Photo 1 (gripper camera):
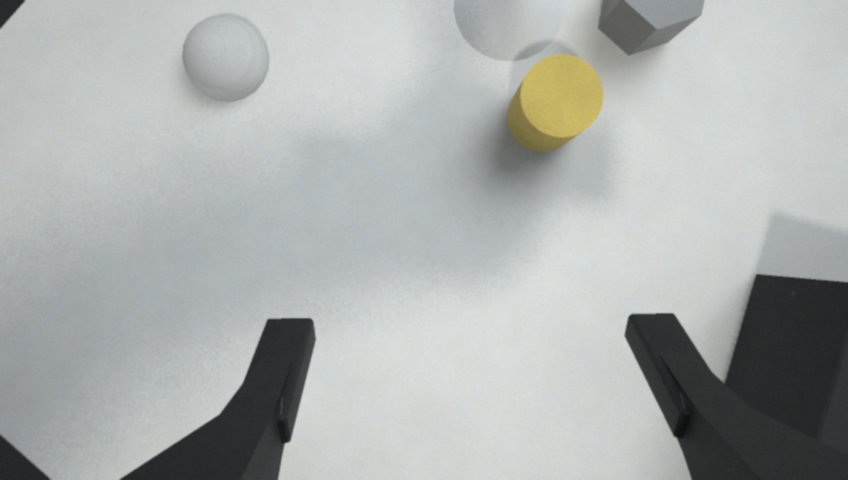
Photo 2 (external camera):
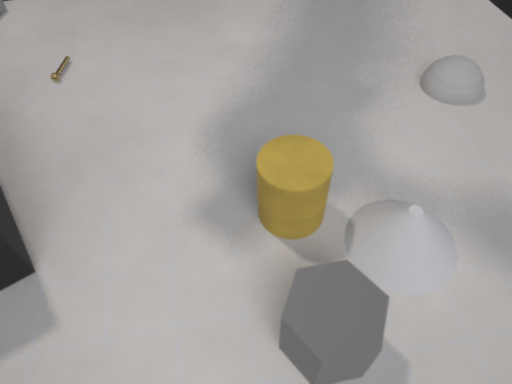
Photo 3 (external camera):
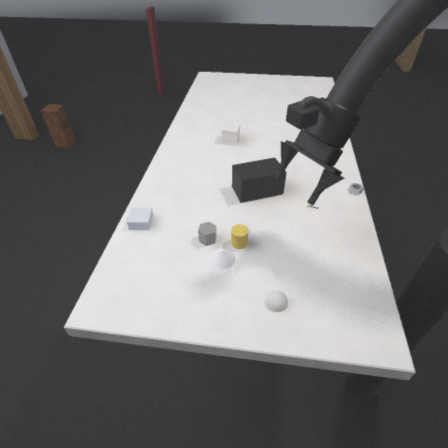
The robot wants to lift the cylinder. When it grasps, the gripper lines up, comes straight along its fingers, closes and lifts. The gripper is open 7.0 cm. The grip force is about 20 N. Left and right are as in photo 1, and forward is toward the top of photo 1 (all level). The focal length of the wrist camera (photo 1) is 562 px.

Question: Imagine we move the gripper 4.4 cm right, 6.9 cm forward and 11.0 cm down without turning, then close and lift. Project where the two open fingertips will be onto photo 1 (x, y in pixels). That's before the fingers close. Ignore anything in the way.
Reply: (470, 126) and (636, 124)

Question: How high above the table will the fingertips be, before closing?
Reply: 1.0 cm

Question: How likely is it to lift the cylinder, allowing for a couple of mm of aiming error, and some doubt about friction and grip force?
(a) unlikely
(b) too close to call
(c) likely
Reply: c
